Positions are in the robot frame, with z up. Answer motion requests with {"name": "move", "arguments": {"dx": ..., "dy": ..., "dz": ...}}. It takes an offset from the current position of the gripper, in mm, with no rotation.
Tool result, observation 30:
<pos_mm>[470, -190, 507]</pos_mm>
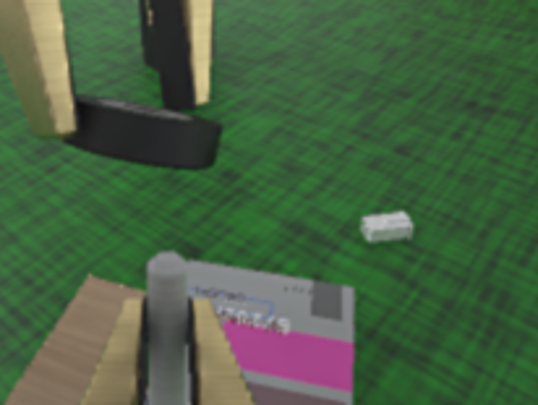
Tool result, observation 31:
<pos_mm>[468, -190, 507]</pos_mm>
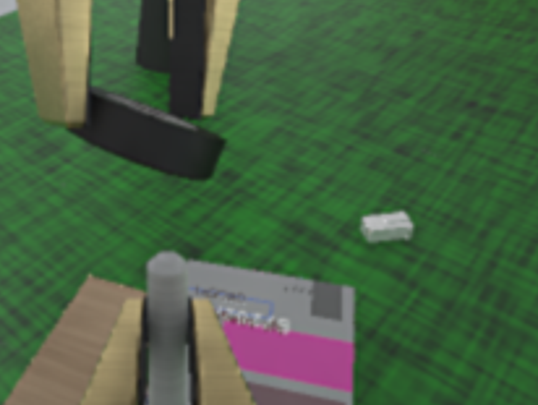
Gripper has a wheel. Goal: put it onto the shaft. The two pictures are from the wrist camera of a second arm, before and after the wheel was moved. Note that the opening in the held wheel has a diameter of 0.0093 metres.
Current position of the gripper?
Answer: [468, -190, 507]
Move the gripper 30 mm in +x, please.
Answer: {"name": "move", "arguments": {"dx": 30, "dy": 0, "dz": 0}}
